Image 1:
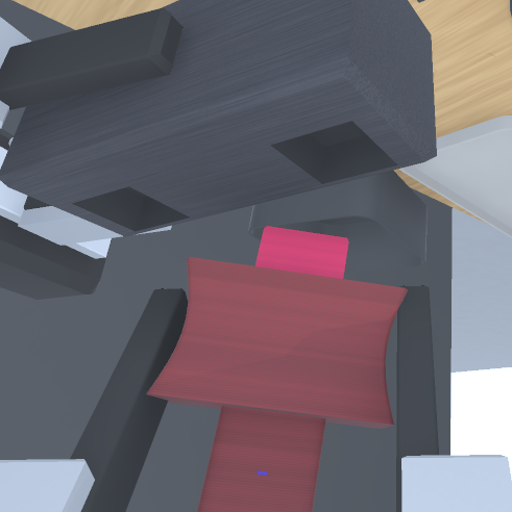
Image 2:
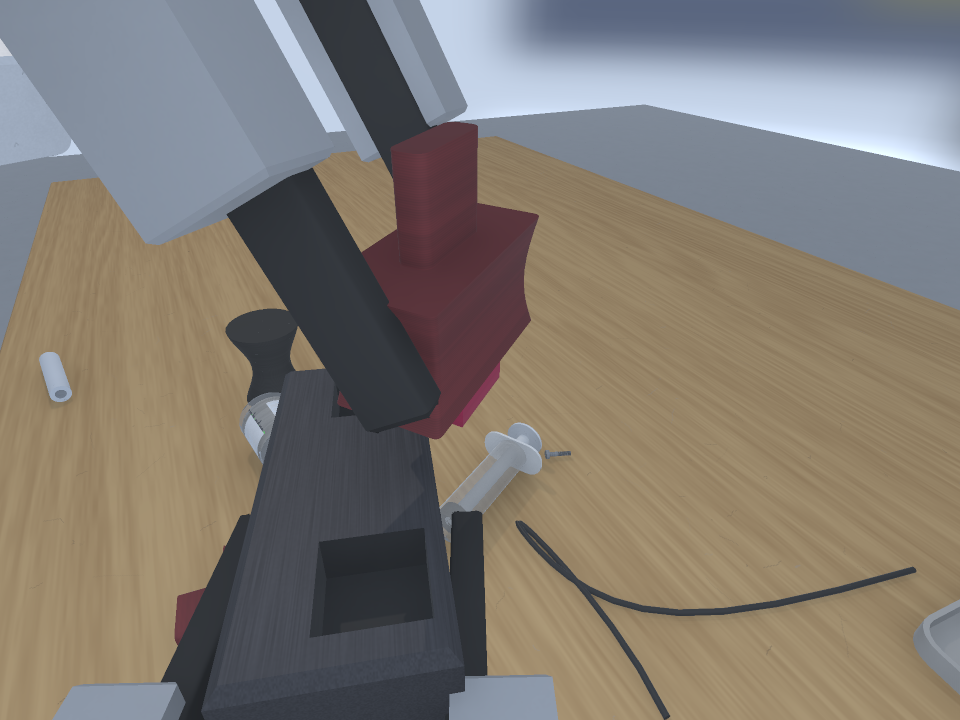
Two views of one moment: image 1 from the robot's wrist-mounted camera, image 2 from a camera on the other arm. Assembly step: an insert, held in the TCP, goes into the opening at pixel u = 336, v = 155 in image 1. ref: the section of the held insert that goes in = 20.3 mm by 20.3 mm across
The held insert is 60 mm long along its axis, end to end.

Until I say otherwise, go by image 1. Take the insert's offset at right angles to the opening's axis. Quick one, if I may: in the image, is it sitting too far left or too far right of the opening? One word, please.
left
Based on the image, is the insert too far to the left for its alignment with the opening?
Yes
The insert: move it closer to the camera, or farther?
Closer
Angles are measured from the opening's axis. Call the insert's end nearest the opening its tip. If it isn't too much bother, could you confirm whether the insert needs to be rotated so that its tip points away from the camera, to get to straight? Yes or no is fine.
Yes
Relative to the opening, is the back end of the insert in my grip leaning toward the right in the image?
No
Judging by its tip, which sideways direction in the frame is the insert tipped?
Right
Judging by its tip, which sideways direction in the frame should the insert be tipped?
Left
